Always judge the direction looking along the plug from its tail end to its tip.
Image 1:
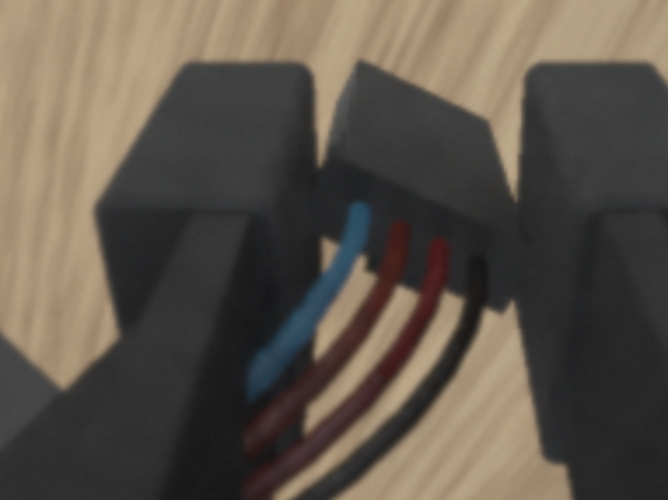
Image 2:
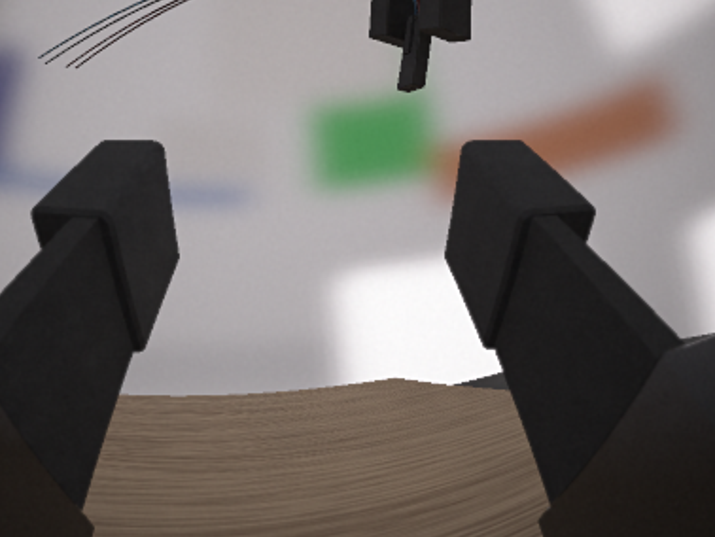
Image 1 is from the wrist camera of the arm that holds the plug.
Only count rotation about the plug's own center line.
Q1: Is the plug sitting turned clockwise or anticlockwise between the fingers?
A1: Clockwise
